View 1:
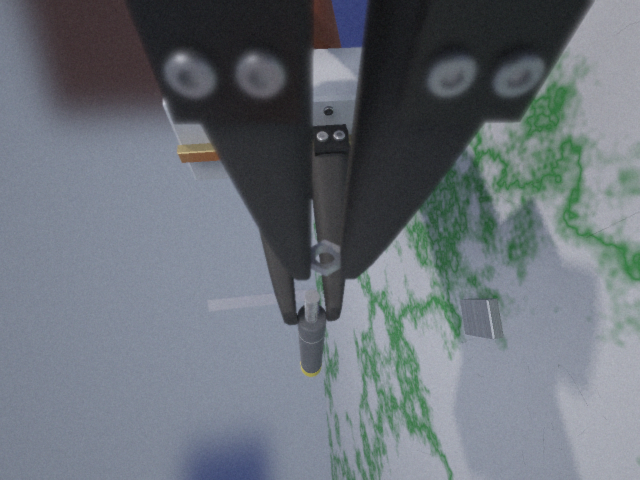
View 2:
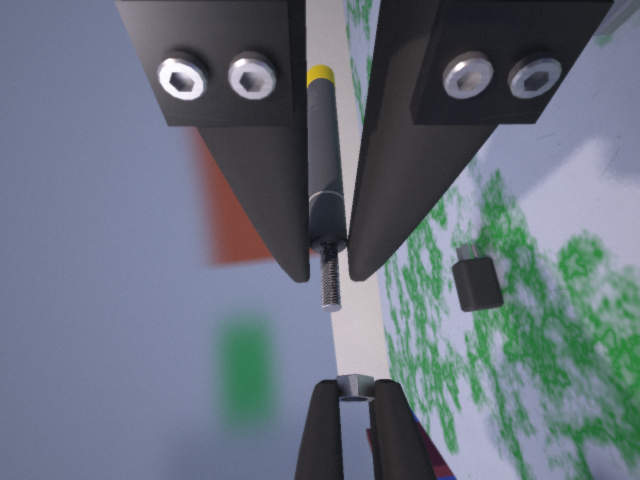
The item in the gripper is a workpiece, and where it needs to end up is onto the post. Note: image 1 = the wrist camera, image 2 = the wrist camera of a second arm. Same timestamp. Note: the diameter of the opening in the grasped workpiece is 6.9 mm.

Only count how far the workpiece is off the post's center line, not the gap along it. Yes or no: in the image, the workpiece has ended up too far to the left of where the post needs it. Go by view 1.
No
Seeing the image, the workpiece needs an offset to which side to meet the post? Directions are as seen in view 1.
The left
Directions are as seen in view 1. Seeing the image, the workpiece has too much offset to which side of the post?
The right
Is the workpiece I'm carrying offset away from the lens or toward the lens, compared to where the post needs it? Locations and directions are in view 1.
It's offset away from the lens.
